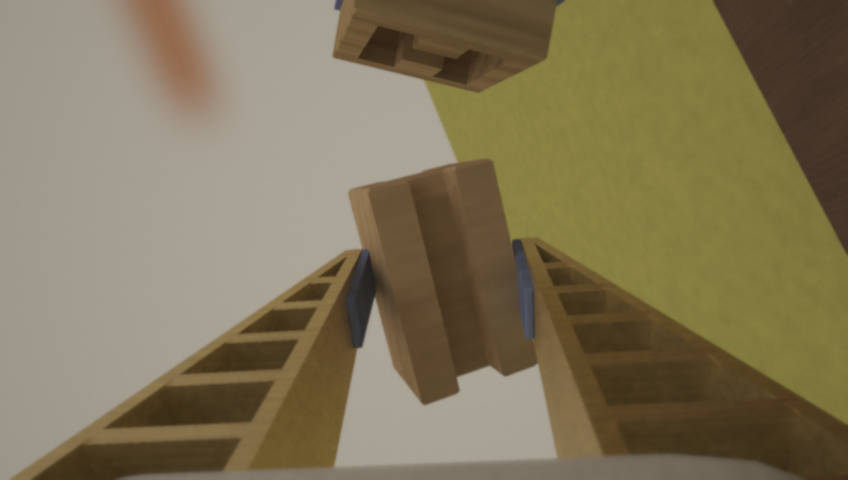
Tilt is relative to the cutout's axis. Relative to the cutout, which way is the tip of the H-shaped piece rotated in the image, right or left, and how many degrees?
Left, 24 degrees
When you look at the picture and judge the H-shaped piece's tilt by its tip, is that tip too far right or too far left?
The tip is too far left.
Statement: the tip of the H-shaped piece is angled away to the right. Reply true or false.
false
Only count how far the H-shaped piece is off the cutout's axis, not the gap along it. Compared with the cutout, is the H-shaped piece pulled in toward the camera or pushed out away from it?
Pushed out
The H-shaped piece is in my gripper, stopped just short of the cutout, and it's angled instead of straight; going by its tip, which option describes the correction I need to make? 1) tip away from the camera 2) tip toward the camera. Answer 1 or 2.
1
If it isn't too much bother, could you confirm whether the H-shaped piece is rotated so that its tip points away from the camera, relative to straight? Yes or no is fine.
No
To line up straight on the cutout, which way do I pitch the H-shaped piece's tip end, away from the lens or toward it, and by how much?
Away from the lens, 6°
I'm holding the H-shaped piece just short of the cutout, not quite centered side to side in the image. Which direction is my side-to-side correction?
Leftward.
